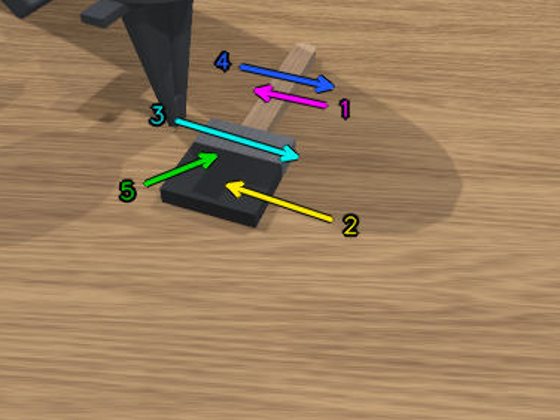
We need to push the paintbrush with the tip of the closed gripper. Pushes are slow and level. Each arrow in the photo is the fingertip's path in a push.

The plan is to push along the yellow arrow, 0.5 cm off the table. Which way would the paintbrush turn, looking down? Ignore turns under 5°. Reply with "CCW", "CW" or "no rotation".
CW
